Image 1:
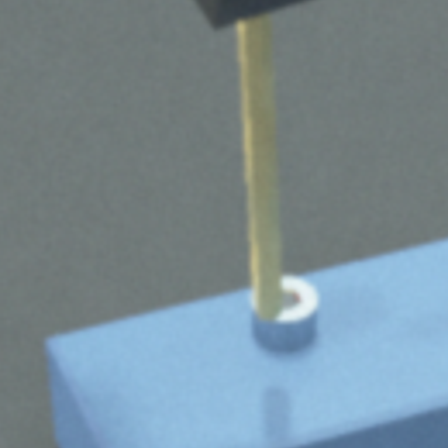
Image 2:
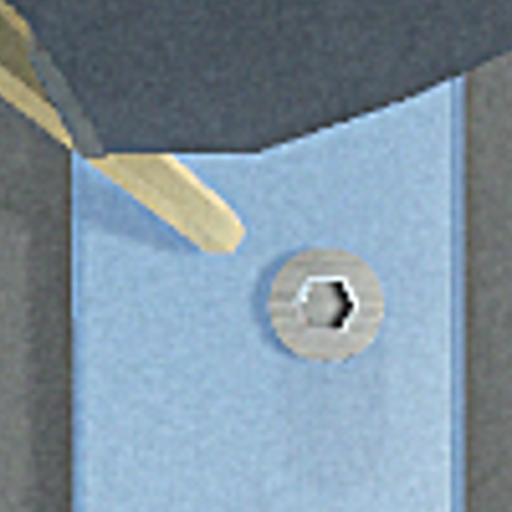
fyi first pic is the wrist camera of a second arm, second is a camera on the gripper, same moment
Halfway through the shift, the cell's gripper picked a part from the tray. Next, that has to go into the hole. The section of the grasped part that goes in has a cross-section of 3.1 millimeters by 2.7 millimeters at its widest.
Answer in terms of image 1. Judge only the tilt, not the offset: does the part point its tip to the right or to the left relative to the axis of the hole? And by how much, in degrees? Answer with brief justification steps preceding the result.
Tip at [269, 312]
30 mm back along its center line: [258, 99]
If it were straight, that would be at [268, 75]
The difference has a component of 10.1 px to the left
At about 10.38 px/mm, that's 10.1 / 10.38 = 1.0 mm
Its upper end leans asin(1.0 / 30) = 2° that way, so its tip points to the right
Final answer: 2° right
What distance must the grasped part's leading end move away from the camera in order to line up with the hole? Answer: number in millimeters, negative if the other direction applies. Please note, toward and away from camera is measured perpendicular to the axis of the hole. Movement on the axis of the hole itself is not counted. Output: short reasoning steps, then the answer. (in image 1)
Tip at [269, 312], hole at [284, 298]
Gap along the axis ≈ 4.5 mm
Pushed straight in, it lands at [269, 344]
Its miss has a component of 46.2 px nearer to the camera
Scale that way ≈ 5.99 px/mm
Offset = 46.2 / 5.99 = 7.7 mm
Final answer: 7.7
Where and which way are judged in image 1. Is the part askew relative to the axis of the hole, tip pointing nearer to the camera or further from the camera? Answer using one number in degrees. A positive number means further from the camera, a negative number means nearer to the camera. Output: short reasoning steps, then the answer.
If it were straight, the part would be seen about 49° from end-on
It's seen about 42° from end-on
Its upper end leans 49 - 42 = 7° nearer to the camera, so its tip points further from the camera
Final answer: 7
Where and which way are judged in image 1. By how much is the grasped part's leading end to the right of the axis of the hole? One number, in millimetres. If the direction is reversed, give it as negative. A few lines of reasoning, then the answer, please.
Tip at [269, 312], hole at [284, 298]
Gap along the axis ≈ 4.5 mm
Pushed straight in, it lands at [269, 344]
Its miss has a component of 14.8 px to the left
Scale that way ≈ 9.07 px/mm
Offset = 14.8 / 9.07 = 1.6 mm
Final answer: -1.6
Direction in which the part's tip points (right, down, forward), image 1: [-0.03, 0.55, 0.84]
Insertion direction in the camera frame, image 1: [-0.05, 0.64, 0.76]
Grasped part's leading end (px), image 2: [221, 232]
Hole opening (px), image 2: [326, 304]
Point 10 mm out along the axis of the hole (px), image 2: [323, 299]
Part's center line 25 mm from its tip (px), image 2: [147, 171]
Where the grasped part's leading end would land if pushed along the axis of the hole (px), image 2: [225, 236]
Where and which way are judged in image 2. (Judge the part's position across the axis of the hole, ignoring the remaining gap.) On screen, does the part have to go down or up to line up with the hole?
Down
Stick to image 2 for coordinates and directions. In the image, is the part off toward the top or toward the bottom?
Top
